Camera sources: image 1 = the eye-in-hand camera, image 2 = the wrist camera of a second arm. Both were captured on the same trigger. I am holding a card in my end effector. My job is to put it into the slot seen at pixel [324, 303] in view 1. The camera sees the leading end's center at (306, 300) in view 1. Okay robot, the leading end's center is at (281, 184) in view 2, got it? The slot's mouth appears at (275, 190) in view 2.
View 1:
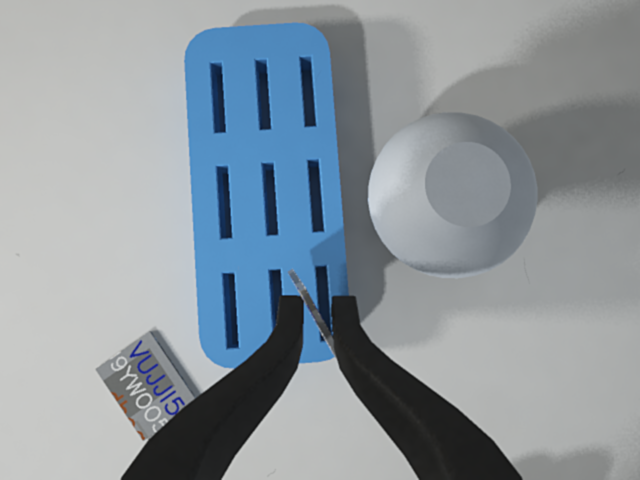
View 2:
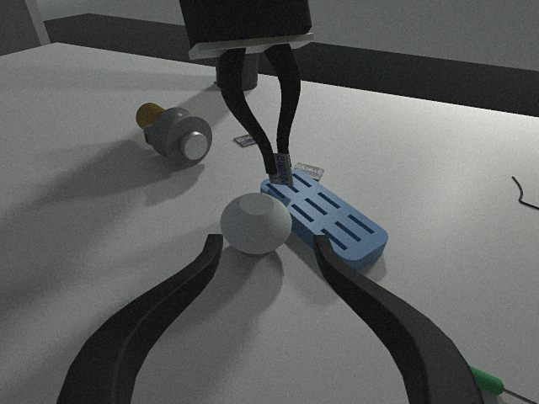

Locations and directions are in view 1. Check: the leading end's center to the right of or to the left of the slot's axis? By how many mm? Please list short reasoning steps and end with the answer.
Leading end at (306, 300), slot at (324, 303)
Gap along the axis ≈ 5.8 mm
Pushed straight in, it lands at (306, 300)
Its miss has a component of 17.2 px to the left
Scale that way ≈ 2.87 px/mm
Offset = 17.2 / 2.87 = 6.0 mm
Answer: Left, 6.0 mm
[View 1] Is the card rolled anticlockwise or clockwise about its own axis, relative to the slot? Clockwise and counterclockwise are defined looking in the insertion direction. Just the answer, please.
Anticlockwise
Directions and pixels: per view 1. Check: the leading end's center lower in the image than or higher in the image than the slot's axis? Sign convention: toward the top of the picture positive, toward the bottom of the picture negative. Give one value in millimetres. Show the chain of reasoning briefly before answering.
Leading end at (306, 300), slot at (324, 303)
Gap along the axis ≈ 5.8 mm
Pushed straight in, it lands at (306, 300)
Its miss has a component of 3.0 px toward the top of the picture
Scale that way ≈ 2.89 px/mm
Offset = 3.0 / 2.89 = 1.0 mm
Answer: 1.0
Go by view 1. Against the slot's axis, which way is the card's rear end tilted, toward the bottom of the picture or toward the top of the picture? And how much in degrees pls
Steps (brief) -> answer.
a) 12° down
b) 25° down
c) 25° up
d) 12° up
Leading end at (306, 300)
30 mm back along its center line: (321, 324)
If it were straight, that would be at (305, 303)
The difference has a component of 21.7 px toward the bottom of the picture
At about 3.58 px/mm, that's 21.7 / 3.58 = 6.1 mm
Its rear end leans asin(6.1 / 30) = 12° that way, so its leading end points toward the top of the picture
Answer: a
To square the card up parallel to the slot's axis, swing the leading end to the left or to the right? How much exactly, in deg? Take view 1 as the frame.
Right, 9°
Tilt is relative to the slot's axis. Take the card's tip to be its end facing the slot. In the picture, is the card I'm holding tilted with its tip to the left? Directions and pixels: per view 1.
Yes
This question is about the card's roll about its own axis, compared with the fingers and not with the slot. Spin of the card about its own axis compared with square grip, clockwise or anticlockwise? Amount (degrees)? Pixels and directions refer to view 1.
Anticlockwise, 29°
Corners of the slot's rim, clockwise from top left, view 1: (315, 266), (327, 265), (332, 340), (321, 341)
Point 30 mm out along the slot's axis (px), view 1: (326, 306)
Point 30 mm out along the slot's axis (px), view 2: (277, 163)
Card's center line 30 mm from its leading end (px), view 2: (276, 155)
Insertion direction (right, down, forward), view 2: [-0.05, 0.78, 0.63]
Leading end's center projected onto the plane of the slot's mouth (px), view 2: (281, 189)
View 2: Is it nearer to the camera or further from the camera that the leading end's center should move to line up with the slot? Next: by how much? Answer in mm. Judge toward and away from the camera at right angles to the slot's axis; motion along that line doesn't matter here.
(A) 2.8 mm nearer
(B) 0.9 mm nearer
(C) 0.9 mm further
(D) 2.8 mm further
A
